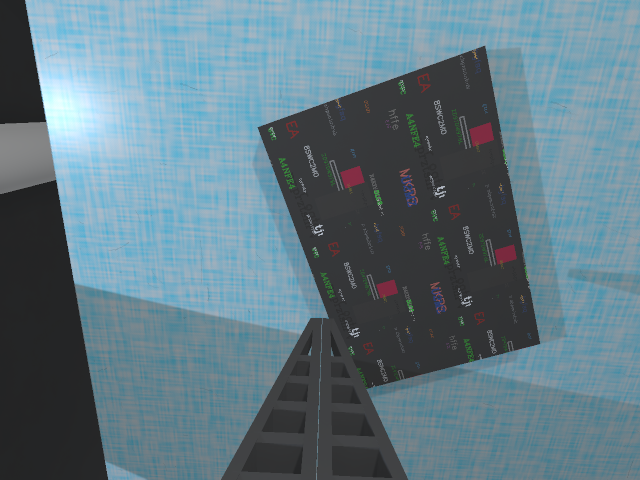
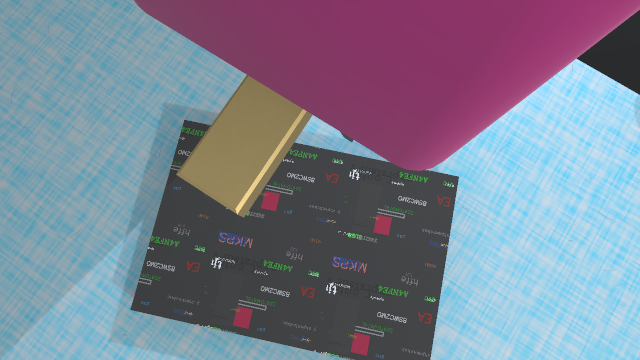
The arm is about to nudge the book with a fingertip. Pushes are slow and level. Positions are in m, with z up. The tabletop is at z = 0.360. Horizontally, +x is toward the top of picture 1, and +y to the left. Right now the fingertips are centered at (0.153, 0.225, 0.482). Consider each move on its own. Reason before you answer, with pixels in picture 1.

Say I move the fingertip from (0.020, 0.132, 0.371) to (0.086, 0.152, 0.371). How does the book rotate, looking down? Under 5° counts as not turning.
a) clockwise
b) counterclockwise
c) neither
Center of mass: (407, 239)
Path: (444, 400) to (426, 325)
Looking along the push, its line passes 0.001 m left of the center of mass.
That leaves almost no lever to turn it.
Answer: c

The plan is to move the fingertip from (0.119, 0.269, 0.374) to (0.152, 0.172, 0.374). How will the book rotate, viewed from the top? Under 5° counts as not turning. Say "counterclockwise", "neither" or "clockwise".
Center of mass: (407, 239)
Path: (261, 283) to (405, 239)
Looking along the push, its line passes 0.001 m left of the center of mass.
That leaves almost no lever to turn it.
Answer: neither

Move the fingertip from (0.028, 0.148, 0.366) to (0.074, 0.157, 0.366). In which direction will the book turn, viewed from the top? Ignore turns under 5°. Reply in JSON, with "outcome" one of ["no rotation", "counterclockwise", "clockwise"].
Center of mass: (407, 239)
Path: (423, 386) to (416, 335)
Looking along the push, its line passes 0.001 m left of the center of mass.
That leaves almost no lever to turn it.
Answer: {"outcome": "no rotation"}
